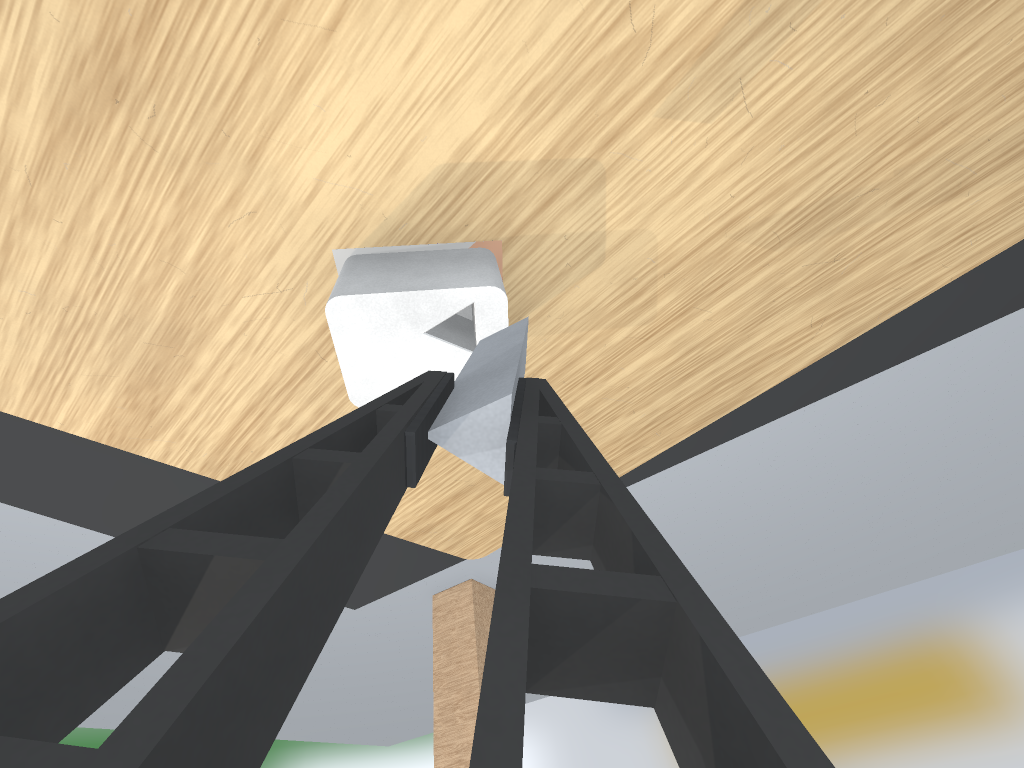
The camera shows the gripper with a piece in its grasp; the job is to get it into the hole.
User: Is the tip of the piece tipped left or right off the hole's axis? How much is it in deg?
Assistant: Right, 10°

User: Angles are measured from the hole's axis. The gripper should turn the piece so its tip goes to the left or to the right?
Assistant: So the tip goes to the left.

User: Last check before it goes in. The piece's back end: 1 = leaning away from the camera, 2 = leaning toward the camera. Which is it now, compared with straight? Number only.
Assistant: 2

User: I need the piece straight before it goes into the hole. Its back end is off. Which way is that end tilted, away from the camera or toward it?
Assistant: Toward the camera.

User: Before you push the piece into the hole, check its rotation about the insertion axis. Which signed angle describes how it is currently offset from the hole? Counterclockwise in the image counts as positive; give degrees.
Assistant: -4°

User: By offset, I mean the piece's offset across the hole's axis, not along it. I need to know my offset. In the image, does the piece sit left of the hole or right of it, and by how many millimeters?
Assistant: Right of it, 18 mm

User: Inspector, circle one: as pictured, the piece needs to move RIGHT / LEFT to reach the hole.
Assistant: Left

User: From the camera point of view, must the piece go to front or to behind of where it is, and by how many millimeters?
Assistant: To behind, 7 mm

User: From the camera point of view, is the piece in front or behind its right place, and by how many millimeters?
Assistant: In front, 7 mm
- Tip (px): (511, 342)
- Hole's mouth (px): (458, 330)
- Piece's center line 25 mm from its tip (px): (504, 362)
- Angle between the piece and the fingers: 0°
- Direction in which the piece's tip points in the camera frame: [0.08, -0.31, 0.95]
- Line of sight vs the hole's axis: 30°
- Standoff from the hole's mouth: 26 mm
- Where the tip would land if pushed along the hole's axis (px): (502, 307)
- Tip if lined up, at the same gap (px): (462, 368)
